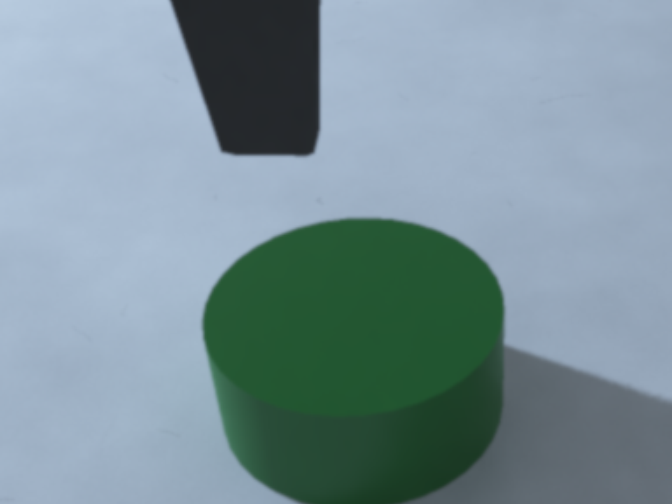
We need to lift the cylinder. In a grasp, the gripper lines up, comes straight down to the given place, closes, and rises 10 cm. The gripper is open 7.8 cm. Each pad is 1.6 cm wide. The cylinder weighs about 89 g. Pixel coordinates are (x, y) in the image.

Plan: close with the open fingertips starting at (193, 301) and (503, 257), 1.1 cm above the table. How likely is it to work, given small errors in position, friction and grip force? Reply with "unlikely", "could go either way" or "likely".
unlikely
